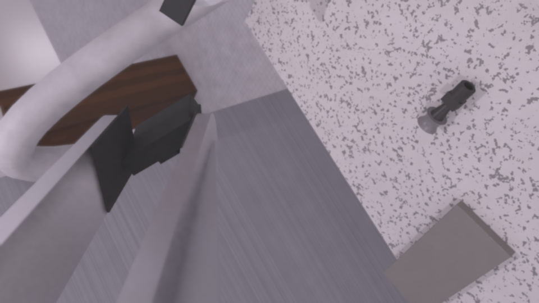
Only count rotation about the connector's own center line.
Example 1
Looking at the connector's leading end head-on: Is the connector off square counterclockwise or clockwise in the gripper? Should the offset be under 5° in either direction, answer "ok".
Clockwise
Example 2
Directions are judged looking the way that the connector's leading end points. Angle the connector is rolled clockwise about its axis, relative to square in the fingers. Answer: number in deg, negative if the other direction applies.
-28
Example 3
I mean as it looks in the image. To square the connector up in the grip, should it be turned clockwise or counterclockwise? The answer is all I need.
Clockwise
